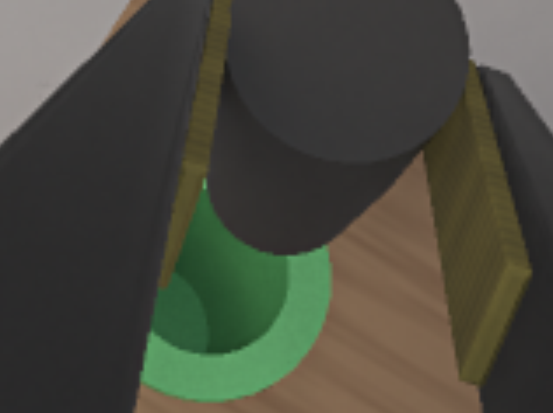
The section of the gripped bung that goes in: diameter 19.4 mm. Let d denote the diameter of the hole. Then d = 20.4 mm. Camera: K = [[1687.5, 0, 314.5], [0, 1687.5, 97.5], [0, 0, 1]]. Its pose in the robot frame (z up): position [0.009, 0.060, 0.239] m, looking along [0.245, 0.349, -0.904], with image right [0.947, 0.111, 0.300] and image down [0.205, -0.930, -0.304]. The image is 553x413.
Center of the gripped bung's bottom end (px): [284, 179]
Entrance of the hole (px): [208, 270]
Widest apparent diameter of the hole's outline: 170 px
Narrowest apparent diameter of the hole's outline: 161 px
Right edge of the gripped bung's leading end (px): [360, 182]
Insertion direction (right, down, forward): [-0.30, 0.30, 0.90]
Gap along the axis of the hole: 29 mm
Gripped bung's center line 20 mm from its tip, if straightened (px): [343, 124]
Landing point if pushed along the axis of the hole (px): [216, 241]

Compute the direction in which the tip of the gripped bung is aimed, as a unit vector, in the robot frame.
[0.15, 0.01, -0.99]

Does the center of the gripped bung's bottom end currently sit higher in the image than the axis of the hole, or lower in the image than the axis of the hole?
Higher

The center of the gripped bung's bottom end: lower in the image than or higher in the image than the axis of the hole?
Higher

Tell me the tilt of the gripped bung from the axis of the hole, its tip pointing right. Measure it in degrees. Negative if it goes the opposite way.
9

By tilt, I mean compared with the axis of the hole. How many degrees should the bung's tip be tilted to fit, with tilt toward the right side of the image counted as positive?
-9°

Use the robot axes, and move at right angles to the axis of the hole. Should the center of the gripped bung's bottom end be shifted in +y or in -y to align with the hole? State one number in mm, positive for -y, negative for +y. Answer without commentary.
4

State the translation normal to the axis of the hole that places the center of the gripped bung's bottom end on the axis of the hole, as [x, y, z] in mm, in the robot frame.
[-0.5, -3.7, 0.0]

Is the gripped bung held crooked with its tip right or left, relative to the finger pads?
Right
